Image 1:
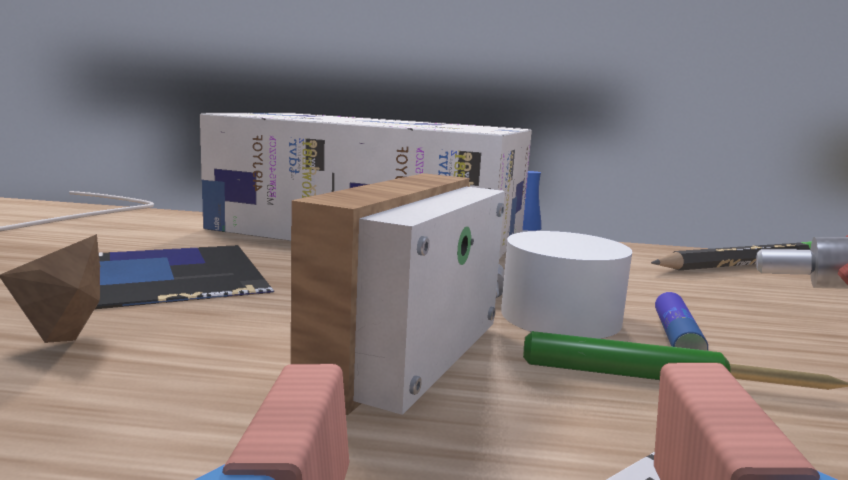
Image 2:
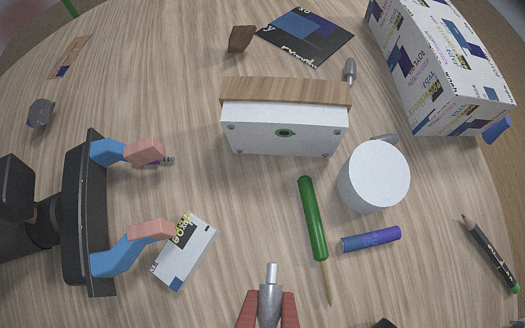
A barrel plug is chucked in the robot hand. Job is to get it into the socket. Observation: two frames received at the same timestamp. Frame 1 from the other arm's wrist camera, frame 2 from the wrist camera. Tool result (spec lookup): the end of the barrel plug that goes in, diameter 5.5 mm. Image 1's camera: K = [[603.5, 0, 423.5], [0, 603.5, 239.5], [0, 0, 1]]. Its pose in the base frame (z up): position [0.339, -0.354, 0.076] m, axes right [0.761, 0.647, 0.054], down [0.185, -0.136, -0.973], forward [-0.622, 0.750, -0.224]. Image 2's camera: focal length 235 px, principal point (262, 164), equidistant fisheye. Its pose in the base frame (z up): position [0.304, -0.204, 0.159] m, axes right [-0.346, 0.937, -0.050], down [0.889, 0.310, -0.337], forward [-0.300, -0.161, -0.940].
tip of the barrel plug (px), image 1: (757, 261)
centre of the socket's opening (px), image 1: (464, 245)
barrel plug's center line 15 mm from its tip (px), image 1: (835, 262)
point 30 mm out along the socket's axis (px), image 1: (572, 262)
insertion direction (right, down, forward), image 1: [-0.91, -0.14, 0.39]
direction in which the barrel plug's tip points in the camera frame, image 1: [-0.91, -0.01, 0.42]
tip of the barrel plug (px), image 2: (272, 262)
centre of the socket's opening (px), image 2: (284, 133)
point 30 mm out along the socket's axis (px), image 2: (282, 182)
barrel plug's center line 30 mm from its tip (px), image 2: (268, 322)
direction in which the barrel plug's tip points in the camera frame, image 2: [0.08, -0.89, 0.46]
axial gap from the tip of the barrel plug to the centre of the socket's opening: 71.6 mm
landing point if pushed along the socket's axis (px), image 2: (280, 126)
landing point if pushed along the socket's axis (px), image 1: (463, 221)
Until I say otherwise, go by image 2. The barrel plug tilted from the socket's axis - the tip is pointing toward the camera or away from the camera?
away
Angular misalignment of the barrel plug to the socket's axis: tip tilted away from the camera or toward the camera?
away
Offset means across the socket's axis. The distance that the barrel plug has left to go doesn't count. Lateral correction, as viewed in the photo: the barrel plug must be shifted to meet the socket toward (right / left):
Right
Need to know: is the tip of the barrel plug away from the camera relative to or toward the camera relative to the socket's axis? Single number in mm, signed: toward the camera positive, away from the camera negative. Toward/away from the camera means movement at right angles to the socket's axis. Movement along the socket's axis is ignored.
7.4
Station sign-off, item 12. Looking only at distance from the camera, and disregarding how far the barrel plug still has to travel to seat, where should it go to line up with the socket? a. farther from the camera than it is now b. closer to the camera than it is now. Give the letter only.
a
